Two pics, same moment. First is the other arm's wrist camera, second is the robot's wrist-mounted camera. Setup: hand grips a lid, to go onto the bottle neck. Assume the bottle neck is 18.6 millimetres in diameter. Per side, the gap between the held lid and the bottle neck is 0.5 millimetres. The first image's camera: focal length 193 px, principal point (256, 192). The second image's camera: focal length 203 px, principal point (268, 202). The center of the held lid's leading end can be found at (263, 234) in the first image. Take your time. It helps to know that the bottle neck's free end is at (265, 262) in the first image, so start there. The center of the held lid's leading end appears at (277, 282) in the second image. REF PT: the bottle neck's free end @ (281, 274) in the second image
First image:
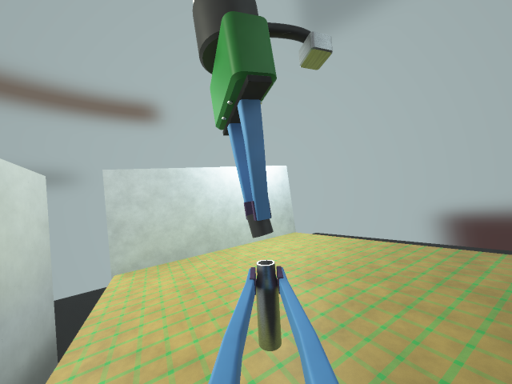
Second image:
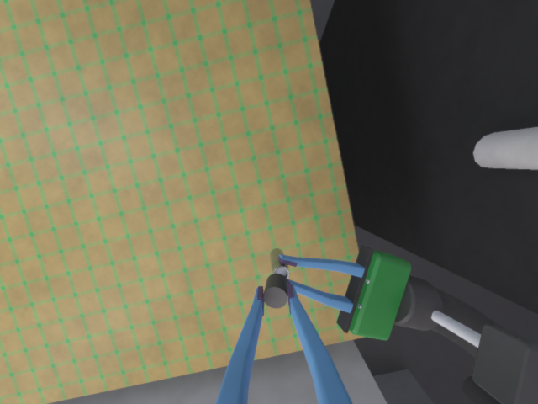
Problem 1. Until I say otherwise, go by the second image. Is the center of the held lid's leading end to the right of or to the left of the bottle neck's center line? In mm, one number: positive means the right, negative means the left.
-7.0

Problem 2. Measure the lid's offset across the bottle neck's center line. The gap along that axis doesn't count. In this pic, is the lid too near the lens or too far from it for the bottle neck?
Too near

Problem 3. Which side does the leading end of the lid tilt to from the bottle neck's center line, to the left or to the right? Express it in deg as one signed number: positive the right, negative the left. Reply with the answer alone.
11.0

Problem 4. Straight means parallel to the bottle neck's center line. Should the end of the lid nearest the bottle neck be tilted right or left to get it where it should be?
left

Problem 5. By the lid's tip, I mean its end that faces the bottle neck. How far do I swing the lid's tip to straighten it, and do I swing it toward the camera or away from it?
9.2°, away from the camera

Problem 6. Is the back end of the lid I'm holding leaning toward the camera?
No.

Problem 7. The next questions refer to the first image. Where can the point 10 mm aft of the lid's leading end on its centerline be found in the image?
(260, 225)

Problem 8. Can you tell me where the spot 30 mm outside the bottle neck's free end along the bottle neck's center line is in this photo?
(264, 232)

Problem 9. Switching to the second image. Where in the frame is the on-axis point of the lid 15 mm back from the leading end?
(276, 292)

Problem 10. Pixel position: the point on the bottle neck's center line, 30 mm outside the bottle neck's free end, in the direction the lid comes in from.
(284, 285)

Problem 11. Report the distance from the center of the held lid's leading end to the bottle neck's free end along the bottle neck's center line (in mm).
26.6

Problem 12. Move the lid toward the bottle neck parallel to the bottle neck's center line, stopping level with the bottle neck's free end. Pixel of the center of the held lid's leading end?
(275, 273)

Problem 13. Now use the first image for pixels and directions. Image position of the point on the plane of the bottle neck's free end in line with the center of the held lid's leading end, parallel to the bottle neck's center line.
(264, 260)

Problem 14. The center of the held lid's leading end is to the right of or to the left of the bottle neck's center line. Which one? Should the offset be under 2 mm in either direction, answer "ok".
ok
